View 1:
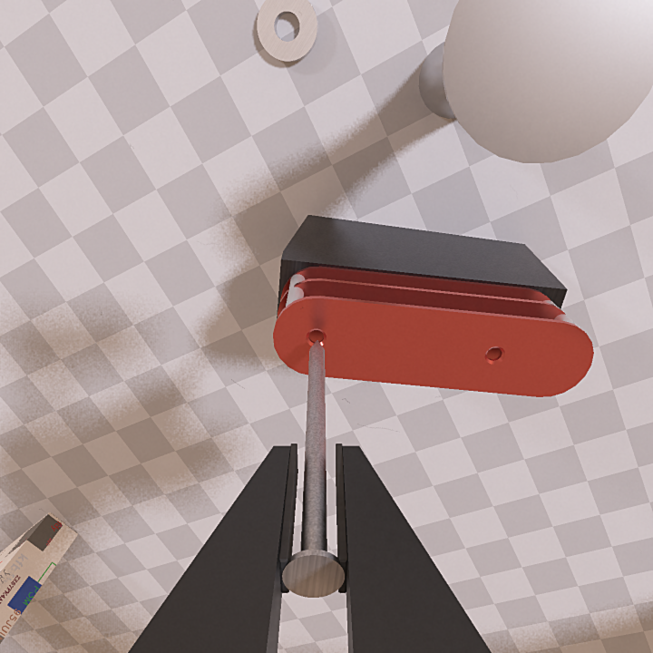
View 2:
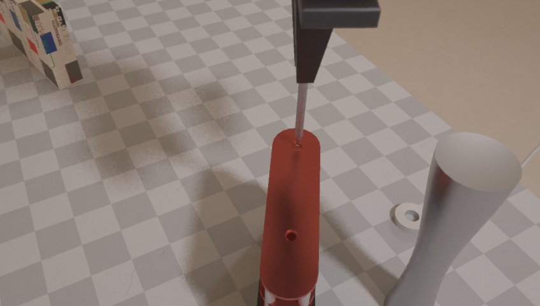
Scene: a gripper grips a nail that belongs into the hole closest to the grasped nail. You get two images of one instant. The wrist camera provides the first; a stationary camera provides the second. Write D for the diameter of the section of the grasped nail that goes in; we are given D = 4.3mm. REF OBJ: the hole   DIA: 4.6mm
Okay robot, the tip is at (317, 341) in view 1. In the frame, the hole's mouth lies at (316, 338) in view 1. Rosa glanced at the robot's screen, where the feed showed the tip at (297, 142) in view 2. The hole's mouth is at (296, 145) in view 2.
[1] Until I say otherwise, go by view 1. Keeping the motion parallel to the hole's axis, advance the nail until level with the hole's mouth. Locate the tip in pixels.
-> (317, 336)

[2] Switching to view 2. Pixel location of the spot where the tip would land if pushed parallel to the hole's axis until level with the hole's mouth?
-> (297, 146)

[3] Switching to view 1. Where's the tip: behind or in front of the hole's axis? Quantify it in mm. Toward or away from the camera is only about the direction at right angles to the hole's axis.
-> 0 mm

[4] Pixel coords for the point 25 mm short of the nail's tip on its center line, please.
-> (316, 387)

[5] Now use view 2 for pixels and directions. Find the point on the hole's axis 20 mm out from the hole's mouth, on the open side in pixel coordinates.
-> (298, 120)

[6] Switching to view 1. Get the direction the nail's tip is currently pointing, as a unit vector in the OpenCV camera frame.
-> [-0.01, -0.43, 0.90]

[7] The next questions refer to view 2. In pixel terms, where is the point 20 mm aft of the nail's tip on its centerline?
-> (300, 117)
